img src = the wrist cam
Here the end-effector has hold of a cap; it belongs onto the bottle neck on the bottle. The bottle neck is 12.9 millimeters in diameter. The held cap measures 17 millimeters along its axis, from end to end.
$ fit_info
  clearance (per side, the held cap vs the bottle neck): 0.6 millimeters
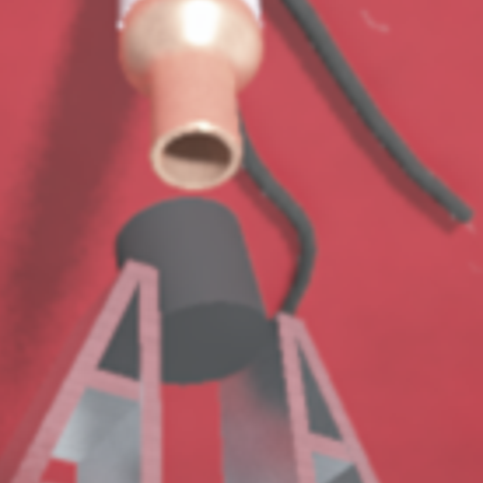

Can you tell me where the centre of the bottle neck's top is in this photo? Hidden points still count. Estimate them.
(196, 158)
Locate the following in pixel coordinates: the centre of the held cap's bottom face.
(177, 239)
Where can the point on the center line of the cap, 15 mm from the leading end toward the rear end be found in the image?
(199, 330)
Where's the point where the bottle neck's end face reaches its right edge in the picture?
(240, 156)
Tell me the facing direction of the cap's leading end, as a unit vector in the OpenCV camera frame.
[-0.20, -0.71, 0.68]
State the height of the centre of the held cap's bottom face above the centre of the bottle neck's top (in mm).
14 mm
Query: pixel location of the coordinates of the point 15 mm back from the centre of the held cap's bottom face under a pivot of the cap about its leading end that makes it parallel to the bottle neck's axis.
(180, 330)
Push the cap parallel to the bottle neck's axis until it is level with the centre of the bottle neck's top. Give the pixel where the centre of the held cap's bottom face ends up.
(175, 164)
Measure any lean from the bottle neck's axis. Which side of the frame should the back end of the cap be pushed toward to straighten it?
Left
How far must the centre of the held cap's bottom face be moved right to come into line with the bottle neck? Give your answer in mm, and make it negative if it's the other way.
3
